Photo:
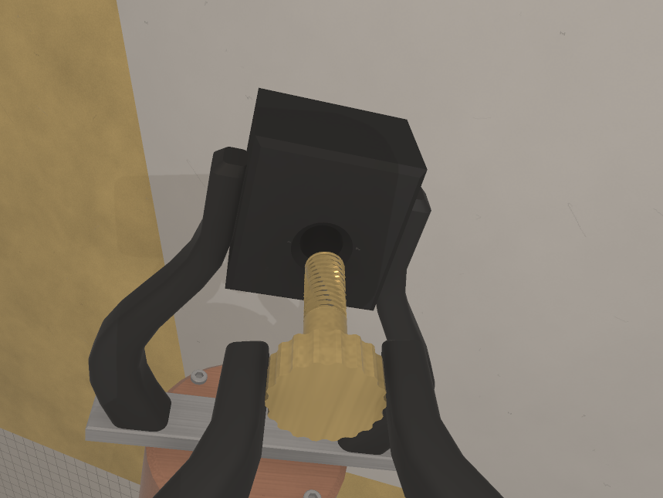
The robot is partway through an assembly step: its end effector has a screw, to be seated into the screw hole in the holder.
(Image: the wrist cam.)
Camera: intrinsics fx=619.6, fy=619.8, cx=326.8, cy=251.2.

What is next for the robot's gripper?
Tilt the screw's rear end 3.2 degrees to the right, pivoting on its leading end. Move the screw 3.1 mm toward the viewer. Then slide it straight in.
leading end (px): (324, 266)
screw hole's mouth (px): (321, 248)
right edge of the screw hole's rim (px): (343, 246)
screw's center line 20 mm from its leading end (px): (325, 339)
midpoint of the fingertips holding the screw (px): (325, 356)
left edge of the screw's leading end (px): (305, 267)
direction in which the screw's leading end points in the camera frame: [-0.01, -0.61, 0.79]
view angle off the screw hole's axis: 35.6 degrees
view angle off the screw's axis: 39.1 degrees
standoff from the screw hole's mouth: 1.6 mm
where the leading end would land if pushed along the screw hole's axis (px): (324, 261)
